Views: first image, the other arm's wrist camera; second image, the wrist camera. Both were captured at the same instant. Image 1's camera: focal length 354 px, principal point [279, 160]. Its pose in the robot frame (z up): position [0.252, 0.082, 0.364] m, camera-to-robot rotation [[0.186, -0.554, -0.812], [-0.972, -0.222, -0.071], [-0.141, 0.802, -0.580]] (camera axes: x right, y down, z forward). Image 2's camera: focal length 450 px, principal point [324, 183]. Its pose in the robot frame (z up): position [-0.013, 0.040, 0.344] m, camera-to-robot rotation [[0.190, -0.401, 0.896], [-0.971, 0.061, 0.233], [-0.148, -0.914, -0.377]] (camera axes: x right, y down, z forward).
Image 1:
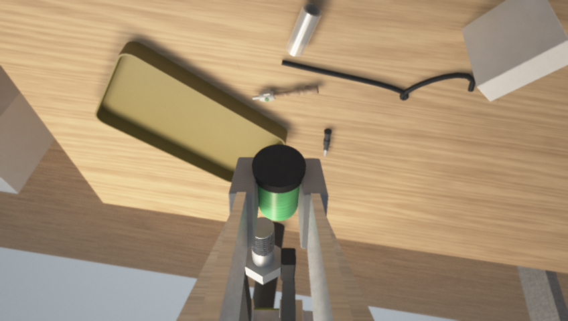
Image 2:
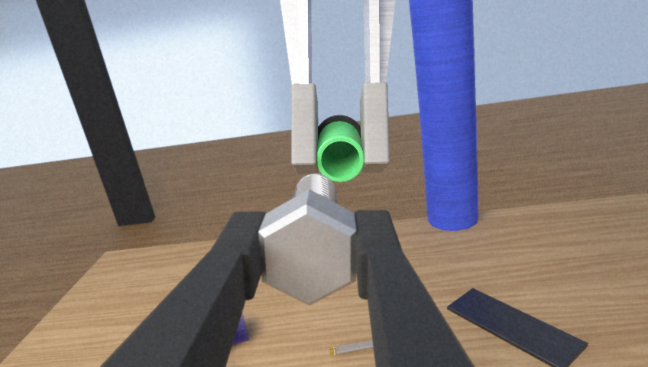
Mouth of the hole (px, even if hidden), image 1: [278, 203]
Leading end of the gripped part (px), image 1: [262, 227]
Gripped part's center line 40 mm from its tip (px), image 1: [263, 264]
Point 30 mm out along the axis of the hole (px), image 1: [277, 236]
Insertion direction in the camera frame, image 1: [0.01, -0.61, -0.79]
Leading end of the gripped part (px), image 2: [315, 193]
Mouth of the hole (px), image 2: [340, 160]
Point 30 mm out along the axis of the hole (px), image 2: [342, 193]
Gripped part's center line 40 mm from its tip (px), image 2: [308, 255]
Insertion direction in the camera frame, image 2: [0.02, -0.35, 0.94]
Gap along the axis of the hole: 25 mm
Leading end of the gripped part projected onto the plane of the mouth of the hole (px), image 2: [318, 165]
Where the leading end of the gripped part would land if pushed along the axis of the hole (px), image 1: [260, 199]

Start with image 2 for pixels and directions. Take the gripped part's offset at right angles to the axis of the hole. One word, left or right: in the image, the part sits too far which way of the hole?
left

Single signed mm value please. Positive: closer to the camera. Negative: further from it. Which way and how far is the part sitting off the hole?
-2

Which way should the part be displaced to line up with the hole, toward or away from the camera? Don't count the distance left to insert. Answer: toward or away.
toward

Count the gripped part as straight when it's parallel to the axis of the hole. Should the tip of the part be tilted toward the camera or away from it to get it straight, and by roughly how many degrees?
Toward the camera, 4°

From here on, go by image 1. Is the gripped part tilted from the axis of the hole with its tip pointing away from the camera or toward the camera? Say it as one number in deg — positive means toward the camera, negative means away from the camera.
-4

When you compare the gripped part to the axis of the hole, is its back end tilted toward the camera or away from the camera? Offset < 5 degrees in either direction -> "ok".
ok
